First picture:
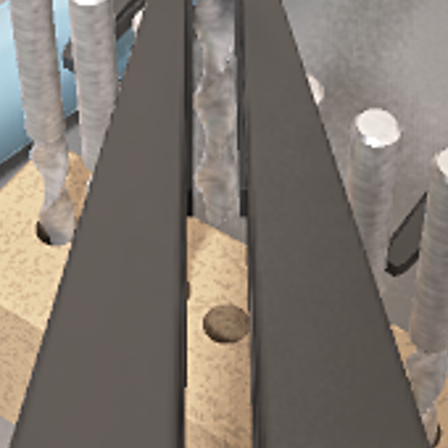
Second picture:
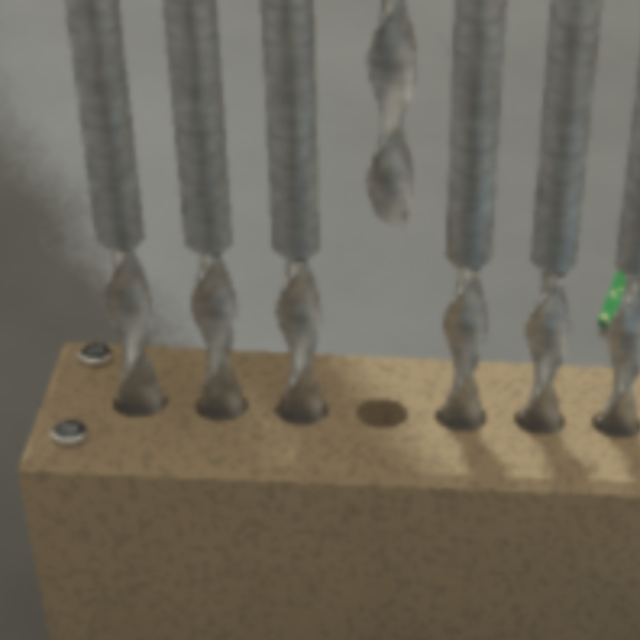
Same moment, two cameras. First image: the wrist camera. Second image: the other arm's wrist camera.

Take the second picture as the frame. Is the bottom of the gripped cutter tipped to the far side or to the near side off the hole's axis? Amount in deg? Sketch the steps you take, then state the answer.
Bottom at (389, 217)
20 mm back along its center line: (392, 50)
If it were straight, that would be at (390, 49)
The difference has a component of 1.2 px to the near side
At about 3.49 px/mm, that's 1.2 / 3.49 = 0.3 mm
Its upper end leans asin(0.3 / 20) = 1° that way, so its bottom points to the far side
=> 1° to the far side
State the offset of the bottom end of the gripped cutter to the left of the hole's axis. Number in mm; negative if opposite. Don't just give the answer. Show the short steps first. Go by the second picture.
Bottom at (389, 217), hole at (381, 413)
Gap along the axis ≈ 26.9 mm
Pushed straight in, it lands at (387, 407)
Its miss has a component of 5.8 px right
Scale that way ≈ 7.67 px/mm
Offset = 5.8 / 7.67 = 0.8 mm
=> -0.8
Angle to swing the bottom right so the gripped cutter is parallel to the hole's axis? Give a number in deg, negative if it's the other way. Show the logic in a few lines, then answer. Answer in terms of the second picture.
Bottom at (389, 217)
20 mm back along its center line: (392, 50)
If it were straight, that would be at (390, 49)
The difference has a component of 1.5 px right
At about 9.09 px/mm, that's 1.5 / 9.09 = 0.2 mm
Its upper end leans asin(0.2 / 20) = 1° that way, so its bottom points left
=> 1
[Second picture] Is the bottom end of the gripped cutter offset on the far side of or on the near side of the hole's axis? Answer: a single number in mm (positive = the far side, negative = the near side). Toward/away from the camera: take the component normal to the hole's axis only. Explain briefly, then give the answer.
The second picture: bottom at (389, 217), hole at (381, 413)
The first picture: bottom at (215, 212), hole at (226, 323)
Let g be the gap along the axis, d the offset away from the second picture's camera, and s the offset to the right in the second picture
s ≈ 0.8 mm
In the second picture it looks 23.2 mm out along the axis: 0.83 g + 0.55 d = 23.2
In the first picture it looks 14.4 mm out along the axis: 0.56 g - 0.7 d + 0.43 s = 14.4
Solving: g = 27.0 mm, d = 1.5 mm
=> 1.5
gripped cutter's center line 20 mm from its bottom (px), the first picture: (215, 108)
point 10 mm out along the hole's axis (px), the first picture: (226, 282)
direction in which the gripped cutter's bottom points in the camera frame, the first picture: [0.01, 0.74, 0.67]
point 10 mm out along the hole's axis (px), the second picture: (382, 346)
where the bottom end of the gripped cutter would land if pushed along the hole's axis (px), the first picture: (216, 328)
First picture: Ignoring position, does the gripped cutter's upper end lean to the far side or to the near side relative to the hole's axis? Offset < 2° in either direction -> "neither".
neither
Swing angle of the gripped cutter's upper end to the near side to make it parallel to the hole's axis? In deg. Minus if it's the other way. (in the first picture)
1
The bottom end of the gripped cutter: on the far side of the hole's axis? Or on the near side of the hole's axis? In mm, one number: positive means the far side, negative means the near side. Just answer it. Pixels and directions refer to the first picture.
-0.9
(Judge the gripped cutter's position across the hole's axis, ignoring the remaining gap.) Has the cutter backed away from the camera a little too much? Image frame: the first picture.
No
